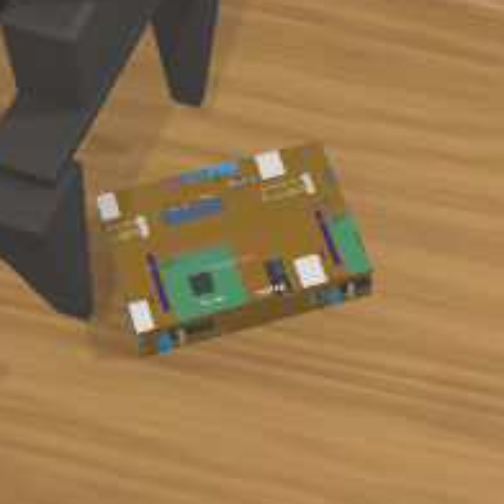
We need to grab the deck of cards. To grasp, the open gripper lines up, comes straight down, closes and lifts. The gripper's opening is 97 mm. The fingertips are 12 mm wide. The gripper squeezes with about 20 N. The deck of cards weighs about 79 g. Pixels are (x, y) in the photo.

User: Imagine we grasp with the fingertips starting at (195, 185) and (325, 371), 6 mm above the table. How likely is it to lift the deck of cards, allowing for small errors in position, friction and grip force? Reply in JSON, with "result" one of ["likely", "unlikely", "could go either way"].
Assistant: {"result": "could go either way"}
